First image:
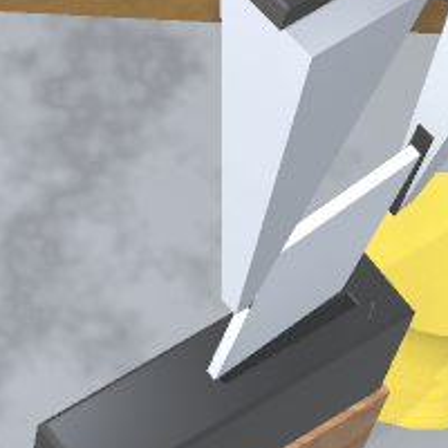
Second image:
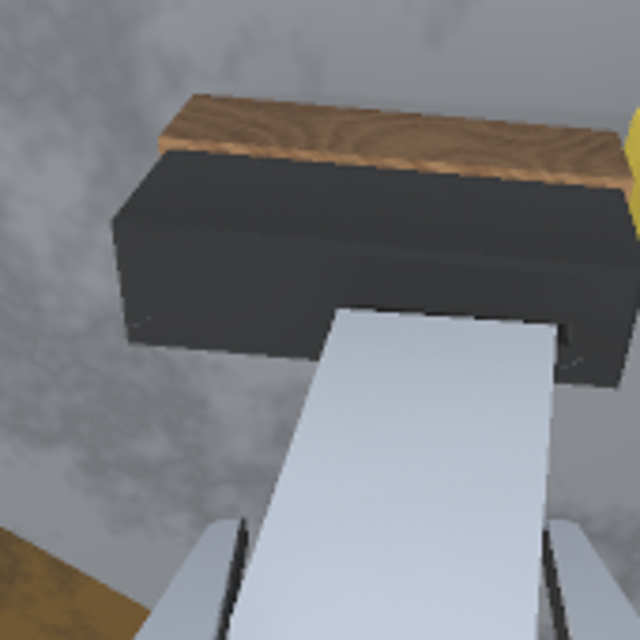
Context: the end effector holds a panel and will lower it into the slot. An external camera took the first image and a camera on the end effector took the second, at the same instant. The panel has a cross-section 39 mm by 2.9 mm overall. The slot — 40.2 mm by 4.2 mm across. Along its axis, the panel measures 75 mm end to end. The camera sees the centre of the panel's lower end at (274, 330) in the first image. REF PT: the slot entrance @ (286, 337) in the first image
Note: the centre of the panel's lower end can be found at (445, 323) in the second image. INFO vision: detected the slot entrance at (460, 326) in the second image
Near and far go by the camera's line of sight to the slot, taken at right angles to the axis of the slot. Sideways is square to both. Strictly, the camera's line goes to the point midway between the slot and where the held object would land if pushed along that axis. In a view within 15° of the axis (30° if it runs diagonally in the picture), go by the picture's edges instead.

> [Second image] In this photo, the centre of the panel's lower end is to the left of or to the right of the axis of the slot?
Left

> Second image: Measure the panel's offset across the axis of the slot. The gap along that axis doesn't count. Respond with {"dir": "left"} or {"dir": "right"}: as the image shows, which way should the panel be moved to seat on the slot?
{"dir": "right"}

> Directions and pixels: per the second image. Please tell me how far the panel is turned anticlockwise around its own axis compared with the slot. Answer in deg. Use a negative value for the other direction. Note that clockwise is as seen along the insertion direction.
4

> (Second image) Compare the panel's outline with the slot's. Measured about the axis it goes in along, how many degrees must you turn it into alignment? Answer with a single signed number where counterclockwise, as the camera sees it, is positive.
-4 degrees

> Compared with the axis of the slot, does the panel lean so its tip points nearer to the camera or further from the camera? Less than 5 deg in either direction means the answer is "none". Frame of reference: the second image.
Nearer

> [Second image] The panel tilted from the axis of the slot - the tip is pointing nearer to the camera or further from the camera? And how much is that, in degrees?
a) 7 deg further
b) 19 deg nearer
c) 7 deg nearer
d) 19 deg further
c

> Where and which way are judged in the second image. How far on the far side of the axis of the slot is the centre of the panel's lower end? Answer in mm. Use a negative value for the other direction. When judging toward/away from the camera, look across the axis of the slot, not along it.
-2.1

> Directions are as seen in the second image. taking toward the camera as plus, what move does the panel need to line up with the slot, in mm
-2.1 mm
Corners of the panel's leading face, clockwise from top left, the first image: (207, 370), (333, 280), (341, 290), (214, 380)
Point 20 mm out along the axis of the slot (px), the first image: (302, 294)
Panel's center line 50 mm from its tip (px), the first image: (318, 247)
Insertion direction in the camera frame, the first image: [-0.05, 0.43, 0.90]
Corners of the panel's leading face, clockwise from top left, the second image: (338, 308), (556, 324), (554, 338), (339, 322)
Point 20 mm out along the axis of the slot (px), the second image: (459, 382)
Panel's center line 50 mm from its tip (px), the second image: (404, 522)
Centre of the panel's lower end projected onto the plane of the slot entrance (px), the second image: (446, 315)
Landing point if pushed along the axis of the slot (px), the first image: (272, 336)

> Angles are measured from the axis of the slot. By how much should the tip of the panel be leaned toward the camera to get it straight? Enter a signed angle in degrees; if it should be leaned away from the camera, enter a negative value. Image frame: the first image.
8°
